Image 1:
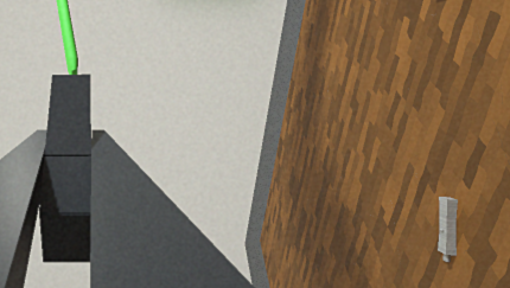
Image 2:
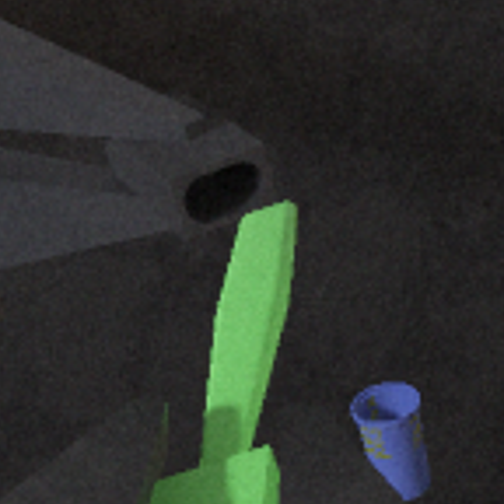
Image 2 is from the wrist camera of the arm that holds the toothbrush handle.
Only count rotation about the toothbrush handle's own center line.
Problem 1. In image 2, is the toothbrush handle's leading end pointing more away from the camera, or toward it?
away

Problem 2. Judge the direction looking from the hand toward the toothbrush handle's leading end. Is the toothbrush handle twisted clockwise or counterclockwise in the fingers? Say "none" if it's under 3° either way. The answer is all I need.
counterclockwise
